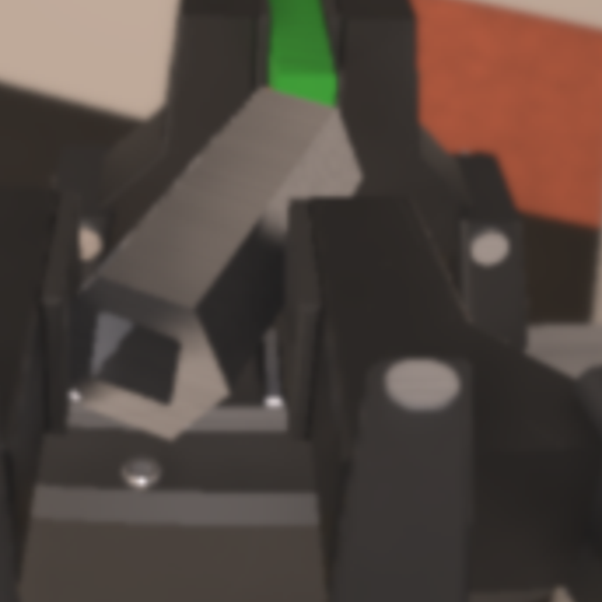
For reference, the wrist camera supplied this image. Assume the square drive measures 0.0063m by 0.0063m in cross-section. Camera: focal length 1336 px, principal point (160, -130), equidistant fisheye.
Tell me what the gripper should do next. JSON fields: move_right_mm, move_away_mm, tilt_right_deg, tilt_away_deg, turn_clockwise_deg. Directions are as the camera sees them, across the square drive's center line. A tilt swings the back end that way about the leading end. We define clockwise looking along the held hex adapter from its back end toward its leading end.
{"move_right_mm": 2.3, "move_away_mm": 1.5, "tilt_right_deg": 21, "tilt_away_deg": 5, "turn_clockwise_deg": -6}
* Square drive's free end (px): (304, 101)
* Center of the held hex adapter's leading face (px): (289, 154)
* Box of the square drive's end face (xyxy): [273, 74, 336, 128]
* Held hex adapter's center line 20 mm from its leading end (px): (215, 255)
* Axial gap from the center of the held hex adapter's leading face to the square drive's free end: 13.5 mm
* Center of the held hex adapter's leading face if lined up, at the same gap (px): (314, 164)
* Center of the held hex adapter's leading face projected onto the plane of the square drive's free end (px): (282, 92)
